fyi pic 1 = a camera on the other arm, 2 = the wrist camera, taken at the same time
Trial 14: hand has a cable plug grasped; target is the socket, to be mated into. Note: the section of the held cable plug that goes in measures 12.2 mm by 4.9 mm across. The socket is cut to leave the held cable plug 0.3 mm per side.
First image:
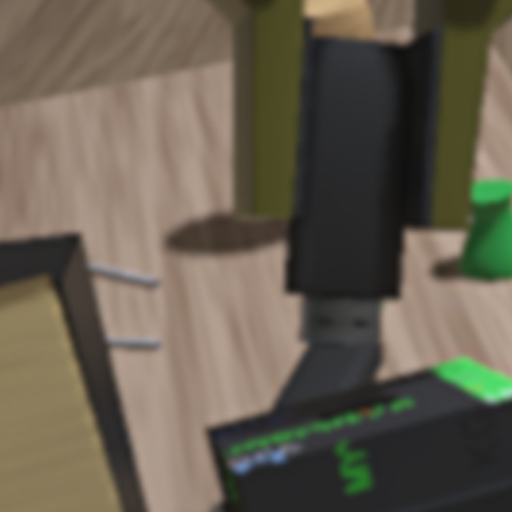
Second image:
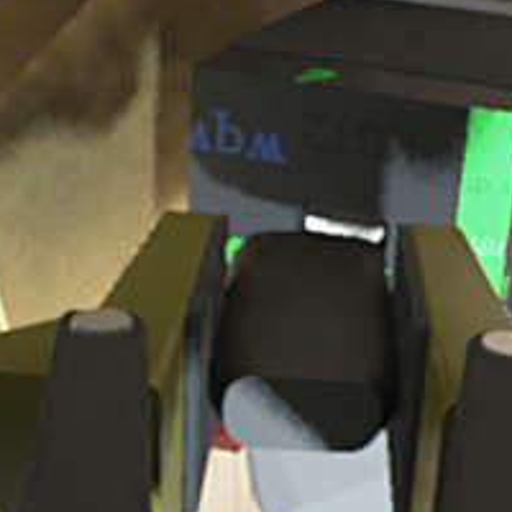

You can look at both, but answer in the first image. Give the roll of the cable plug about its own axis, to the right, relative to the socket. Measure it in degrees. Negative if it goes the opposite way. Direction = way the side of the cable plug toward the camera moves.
1

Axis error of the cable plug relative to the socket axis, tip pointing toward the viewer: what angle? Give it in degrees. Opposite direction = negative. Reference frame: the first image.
7

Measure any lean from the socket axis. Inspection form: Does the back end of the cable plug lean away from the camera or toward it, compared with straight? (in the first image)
The back end leans 7° away from the camera.

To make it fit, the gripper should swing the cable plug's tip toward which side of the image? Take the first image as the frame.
Right

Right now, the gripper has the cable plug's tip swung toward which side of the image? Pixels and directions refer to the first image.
Left

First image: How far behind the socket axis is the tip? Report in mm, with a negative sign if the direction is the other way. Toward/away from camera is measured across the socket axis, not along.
1

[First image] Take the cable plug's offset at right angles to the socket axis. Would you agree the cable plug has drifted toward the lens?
No
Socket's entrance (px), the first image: (359, 408)
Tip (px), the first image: (339, 344)
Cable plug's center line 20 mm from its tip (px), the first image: (347, 211)
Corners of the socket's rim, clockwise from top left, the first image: (314, 417), (395, 395), (403, 400), (321, 422)
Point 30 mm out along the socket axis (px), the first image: (312, 215)
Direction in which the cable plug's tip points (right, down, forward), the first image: [-0.06, 1.00, -0.02]
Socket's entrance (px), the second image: (340, 230)
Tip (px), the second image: (311, 250)
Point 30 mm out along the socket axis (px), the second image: (255, 320)
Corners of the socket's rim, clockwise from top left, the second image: (295, 202), (389, 219), (385, 259), (292, 241)
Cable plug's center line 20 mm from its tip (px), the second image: (308, 309)
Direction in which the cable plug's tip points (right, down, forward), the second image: [0.07, -0.32, 0.94]
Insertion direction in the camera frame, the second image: [0.38, -0.34, 0.86]
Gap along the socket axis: 10 mm
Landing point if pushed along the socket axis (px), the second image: (337, 224)
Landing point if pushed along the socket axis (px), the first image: (354, 408)

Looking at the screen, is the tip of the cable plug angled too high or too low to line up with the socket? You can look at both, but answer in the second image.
Too low
